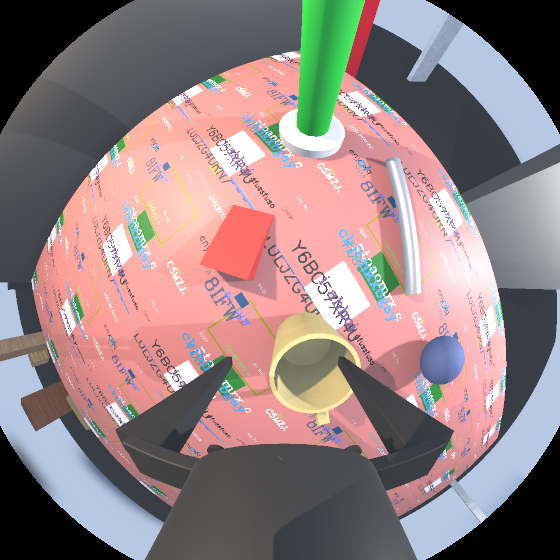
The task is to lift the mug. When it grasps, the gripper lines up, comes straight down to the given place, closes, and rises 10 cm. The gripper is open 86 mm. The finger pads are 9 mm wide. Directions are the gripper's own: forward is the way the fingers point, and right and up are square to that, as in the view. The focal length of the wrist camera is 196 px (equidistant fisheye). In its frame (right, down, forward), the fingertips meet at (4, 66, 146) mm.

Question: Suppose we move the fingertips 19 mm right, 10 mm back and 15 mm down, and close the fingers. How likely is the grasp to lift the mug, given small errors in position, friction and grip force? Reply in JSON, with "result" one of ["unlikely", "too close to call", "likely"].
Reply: {"result": "likely"}

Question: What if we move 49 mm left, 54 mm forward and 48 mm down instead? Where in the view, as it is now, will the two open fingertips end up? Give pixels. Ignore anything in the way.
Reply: (207, 376) and (279, 381)
